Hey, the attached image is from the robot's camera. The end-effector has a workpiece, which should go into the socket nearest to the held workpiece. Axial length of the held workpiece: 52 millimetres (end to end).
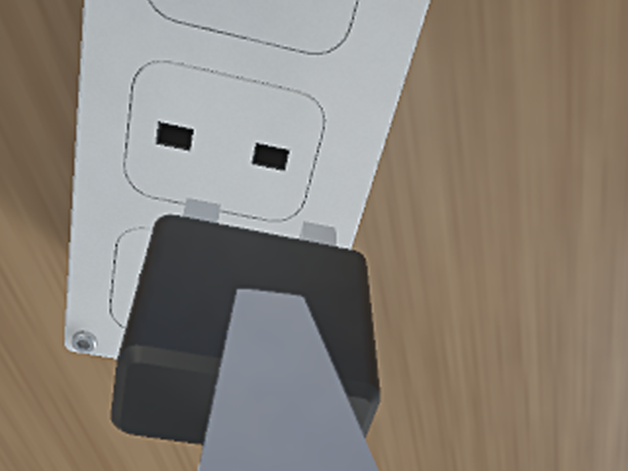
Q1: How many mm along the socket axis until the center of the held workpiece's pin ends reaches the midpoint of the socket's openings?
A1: 37.5 mm
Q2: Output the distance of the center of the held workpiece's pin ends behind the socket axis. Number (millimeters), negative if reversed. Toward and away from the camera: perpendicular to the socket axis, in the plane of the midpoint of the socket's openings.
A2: -5.5
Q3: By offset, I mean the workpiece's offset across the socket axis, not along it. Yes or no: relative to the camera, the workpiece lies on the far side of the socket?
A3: No
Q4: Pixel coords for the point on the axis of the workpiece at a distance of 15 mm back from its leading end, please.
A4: (256, 265)
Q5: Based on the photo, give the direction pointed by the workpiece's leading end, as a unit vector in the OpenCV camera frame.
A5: [-0.04, -0.63, 0.78]
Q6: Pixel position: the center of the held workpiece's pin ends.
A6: (260, 220)
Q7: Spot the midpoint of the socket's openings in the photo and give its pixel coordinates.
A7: (223, 146)
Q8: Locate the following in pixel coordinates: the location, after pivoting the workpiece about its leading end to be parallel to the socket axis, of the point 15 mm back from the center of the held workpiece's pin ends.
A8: (256, 266)
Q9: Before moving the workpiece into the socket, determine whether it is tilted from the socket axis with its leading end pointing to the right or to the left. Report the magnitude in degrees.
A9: 0 degrees
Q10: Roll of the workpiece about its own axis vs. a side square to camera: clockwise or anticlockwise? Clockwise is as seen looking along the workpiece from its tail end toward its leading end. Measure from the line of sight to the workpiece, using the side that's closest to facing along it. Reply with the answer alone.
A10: clockwise
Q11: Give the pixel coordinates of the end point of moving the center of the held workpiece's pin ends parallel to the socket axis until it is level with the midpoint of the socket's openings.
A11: (267, 131)
